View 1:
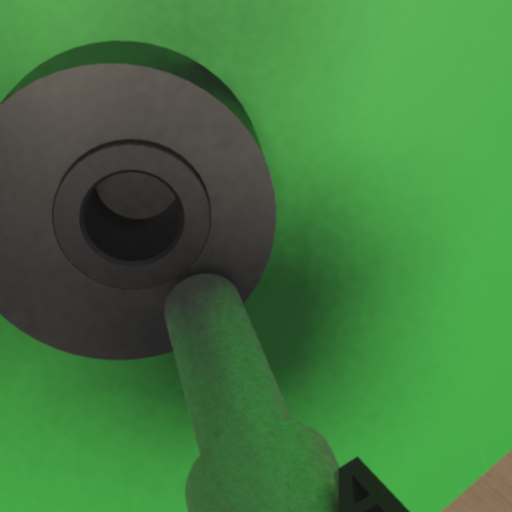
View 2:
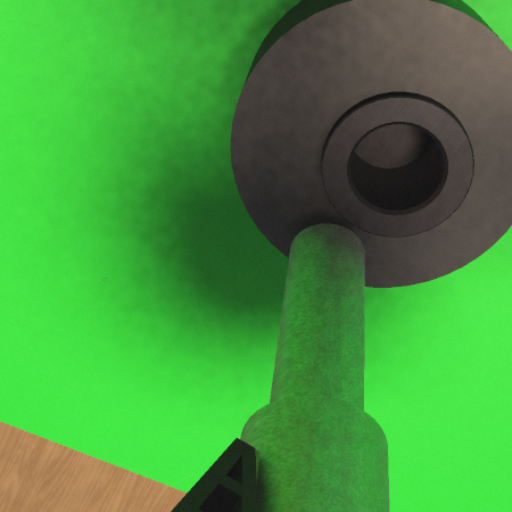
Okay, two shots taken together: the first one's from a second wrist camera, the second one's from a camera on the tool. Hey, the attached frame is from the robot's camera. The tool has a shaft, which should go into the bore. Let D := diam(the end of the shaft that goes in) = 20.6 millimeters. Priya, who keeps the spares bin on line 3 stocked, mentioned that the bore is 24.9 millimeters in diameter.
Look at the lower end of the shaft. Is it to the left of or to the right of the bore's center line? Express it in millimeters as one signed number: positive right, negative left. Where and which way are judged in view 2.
-21
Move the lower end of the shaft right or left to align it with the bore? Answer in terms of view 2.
right
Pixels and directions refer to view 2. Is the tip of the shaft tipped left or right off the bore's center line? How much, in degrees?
3° right
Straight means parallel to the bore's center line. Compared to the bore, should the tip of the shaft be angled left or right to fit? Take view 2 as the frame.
Left.
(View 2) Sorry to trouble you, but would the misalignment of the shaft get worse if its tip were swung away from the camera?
No
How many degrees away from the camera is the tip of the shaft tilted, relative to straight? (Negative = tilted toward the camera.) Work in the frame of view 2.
-9°
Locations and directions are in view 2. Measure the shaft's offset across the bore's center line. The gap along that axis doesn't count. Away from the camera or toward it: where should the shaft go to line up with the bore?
Toward it
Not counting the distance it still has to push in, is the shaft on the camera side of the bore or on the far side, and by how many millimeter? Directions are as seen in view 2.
On the far side, 22 mm.
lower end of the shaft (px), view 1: (202, 307)
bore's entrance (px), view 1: (132, 219)
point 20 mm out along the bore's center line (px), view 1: (128, 250)
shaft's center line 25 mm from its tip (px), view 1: (221, 362)
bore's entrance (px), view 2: (397, 169)
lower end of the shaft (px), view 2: (327, 253)
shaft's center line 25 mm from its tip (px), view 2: (323, 315)
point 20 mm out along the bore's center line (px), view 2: (404, 200)
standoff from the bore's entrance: 3 mm
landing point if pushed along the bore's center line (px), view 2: (327, 248)
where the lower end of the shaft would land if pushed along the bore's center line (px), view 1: (202, 301)
